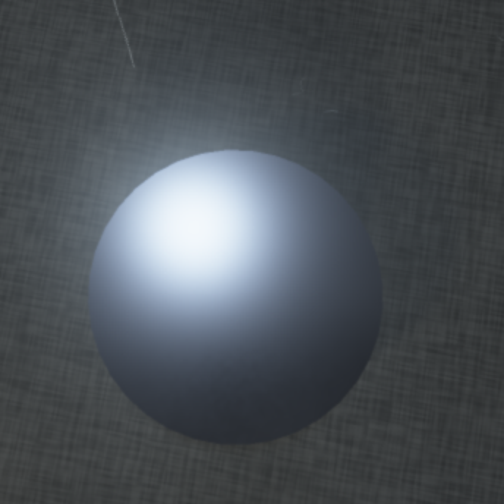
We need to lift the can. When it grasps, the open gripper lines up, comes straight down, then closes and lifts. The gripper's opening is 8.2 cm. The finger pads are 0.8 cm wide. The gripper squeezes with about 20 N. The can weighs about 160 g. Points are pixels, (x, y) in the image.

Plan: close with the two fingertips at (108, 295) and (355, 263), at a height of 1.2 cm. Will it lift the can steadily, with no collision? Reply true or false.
false
